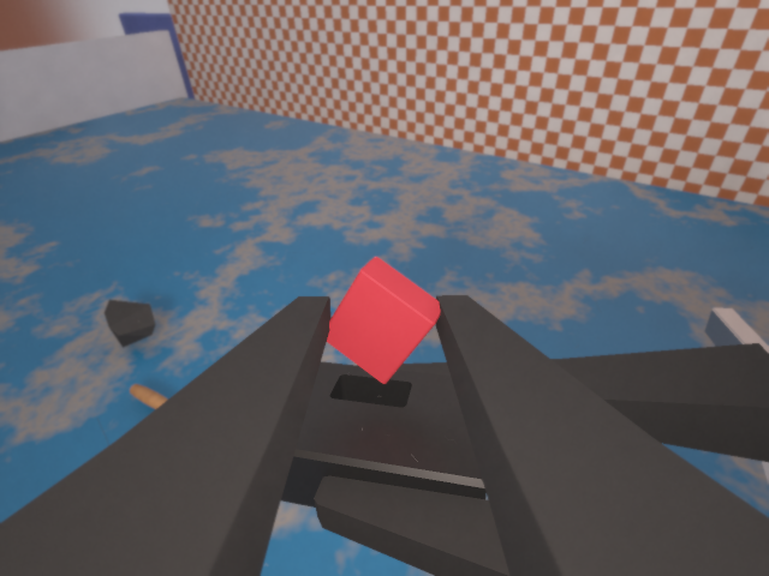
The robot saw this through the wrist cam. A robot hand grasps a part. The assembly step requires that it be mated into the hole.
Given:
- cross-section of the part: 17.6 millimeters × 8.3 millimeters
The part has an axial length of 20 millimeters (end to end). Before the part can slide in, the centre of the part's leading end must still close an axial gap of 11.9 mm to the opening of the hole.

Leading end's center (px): [359, 351]
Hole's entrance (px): [371, 390]
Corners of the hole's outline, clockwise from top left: [340, 373], [412, 382], [405, 408], [328, 398]
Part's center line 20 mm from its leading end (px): [403, 289]
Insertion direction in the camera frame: [0.05, 0.89, 0.45]
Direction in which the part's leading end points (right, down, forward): [-0.47, 0.70, 0.54]
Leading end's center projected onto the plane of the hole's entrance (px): [363, 392]
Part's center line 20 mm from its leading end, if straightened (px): [351, 269]
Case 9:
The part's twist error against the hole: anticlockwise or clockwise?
The twist error is clockwise.
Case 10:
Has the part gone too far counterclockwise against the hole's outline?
No
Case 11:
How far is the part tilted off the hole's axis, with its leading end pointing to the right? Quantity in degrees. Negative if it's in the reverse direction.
-29.5
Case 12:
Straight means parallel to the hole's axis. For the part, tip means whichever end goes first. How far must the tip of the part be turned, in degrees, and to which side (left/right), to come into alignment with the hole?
29.5 degrees, right
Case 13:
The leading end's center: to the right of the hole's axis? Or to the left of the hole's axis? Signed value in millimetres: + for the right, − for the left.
-2.0
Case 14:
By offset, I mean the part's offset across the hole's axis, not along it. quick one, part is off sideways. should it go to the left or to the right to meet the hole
to the right
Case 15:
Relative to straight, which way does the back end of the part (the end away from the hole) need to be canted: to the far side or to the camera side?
Far side
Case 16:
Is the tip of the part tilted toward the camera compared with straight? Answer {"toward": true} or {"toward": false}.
{"toward": false}
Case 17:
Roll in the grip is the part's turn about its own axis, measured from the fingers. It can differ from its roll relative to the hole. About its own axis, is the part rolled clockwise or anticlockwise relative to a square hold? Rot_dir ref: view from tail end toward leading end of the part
Clockwise
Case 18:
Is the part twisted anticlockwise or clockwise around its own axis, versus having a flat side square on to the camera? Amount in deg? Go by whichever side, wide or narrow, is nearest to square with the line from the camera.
Clockwise, 1.3 deg
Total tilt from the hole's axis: 32.5 deg
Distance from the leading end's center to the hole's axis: 2.1 mm
